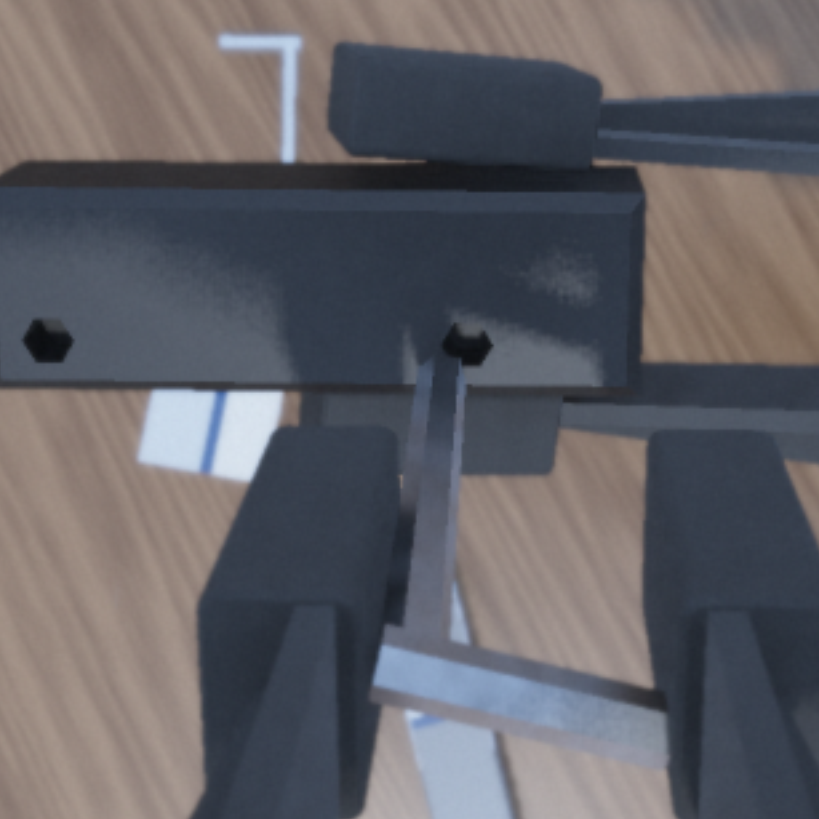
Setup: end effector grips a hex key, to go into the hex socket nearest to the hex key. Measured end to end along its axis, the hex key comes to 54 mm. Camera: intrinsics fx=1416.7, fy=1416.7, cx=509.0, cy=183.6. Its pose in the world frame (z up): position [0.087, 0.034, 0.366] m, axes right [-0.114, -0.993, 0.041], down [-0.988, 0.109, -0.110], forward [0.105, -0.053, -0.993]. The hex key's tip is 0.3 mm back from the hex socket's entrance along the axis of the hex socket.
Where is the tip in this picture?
(442, 373)
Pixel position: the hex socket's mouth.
(467, 345)
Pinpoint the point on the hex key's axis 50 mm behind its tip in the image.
(413, 657)
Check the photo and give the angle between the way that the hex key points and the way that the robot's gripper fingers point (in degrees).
2°
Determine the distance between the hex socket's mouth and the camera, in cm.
14.5 cm
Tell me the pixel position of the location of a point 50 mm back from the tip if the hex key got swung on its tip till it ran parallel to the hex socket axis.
(398, 625)
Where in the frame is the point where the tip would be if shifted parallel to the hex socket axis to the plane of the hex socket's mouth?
(442, 372)
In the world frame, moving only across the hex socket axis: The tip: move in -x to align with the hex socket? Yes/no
no
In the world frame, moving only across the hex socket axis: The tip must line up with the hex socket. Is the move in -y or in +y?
-y
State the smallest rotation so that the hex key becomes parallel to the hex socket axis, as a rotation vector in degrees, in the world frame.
[-1, 3, -1]
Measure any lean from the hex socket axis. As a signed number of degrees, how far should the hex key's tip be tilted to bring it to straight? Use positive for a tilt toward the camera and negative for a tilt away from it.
-3°
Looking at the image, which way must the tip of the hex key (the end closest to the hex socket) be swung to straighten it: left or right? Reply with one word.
right
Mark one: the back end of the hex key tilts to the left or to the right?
right
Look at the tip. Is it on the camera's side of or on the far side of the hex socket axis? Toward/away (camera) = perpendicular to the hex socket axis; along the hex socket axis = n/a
far side
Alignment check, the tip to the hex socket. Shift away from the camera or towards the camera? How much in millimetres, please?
towards, 3.3 mm
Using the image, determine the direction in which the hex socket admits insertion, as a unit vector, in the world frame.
[0.31, -0.09, -0.95]
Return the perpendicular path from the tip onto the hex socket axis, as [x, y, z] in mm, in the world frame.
[2.5, -2.8, 1.1]
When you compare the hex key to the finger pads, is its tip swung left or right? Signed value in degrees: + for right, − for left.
-1
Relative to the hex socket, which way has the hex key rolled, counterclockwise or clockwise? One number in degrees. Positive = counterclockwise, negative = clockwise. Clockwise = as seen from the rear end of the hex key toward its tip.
-15
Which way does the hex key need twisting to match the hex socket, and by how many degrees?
Counterclockwise, 15°
